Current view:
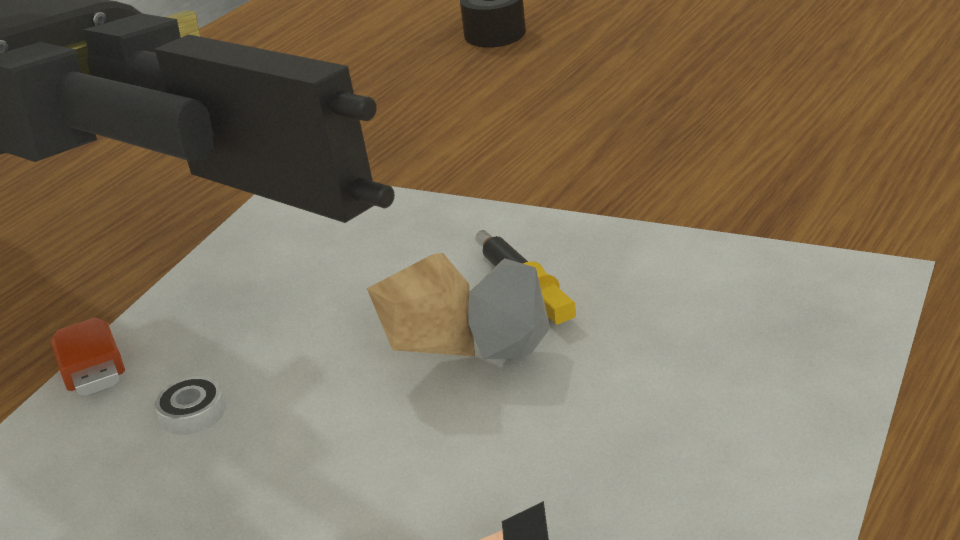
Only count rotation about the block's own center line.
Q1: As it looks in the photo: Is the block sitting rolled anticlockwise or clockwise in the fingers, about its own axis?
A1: anticlockwise
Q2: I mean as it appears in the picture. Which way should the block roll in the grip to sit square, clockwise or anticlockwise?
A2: clockwise
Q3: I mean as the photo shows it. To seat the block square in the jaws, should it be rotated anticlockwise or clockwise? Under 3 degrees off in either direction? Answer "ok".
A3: clockwise
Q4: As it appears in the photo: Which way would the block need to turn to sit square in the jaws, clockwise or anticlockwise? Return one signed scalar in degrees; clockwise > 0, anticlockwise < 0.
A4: 5
